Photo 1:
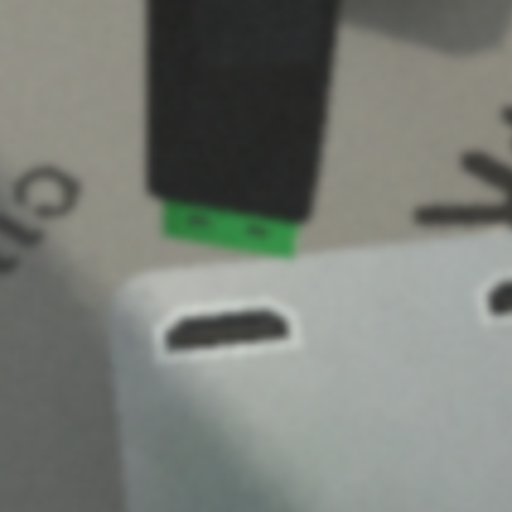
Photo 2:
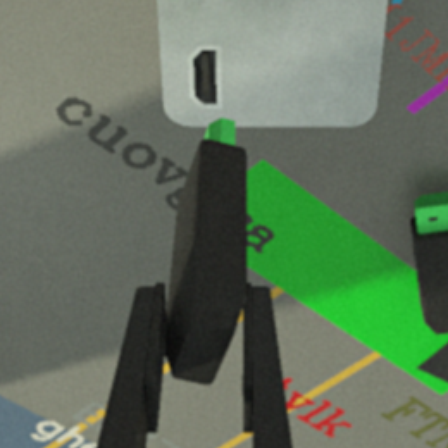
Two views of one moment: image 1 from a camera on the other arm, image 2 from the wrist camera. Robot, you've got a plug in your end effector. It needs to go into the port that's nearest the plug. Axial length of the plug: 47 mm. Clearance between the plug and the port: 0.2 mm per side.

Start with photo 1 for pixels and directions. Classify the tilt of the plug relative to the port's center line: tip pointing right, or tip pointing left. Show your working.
Tip at [230, 232]
20 mm back along its center line: [238, 113]
If it were straight, that would be at [224, 113]
The difference has a component of 13.9 px right
At about 10.43 px/mm, that's 13.9 / 10.43 = 1.3 mm
Its back end leans asin(1.3 / 20) = 4° that way, so its tip points left
Answer: left
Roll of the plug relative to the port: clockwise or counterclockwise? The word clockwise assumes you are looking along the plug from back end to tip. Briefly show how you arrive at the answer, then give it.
Across its tip, its midline runs from [165, 220] to [296, 244]
Matched to the port, that would run from [163, 237] to [297, 227]
So it's rolled about 18° clockwise
Answer: clockwise
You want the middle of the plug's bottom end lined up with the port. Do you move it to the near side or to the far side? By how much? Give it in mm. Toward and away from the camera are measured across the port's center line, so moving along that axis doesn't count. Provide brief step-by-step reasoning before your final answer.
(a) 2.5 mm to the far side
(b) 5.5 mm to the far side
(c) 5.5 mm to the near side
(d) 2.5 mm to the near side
Photo 1: tip at [230, 232], port at [226, 329]
Photo 2: tip at [213, 146], port at [205, 77]
Let g be the gap along the axis, d the offset away from photo 1's camera, and s the offset to the right in photo 1
s ≈ 1.1 mm
In photo 1 it looks 10.1 mm out along the axis: 0.54 g + 0.84 d = 10.1
In photo 2 it looks 2.5 mm across the axis (right is positive): -1.0 d - 0.01 s = 2.5
Solving: g = 22.6 mm, d = -2.5 mm
Answer: a
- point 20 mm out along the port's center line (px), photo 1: [220, 229]
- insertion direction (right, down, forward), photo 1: [-0.01, 0.53, 0.84]
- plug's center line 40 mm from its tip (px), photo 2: [204, 312]
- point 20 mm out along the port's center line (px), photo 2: [200, 139]
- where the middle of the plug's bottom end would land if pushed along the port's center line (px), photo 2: [217, 74]
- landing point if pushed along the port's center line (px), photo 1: [236, 347]
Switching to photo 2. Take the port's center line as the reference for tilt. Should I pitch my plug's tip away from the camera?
No.
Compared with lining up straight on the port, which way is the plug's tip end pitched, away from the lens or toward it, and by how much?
Away from the lens, 4°
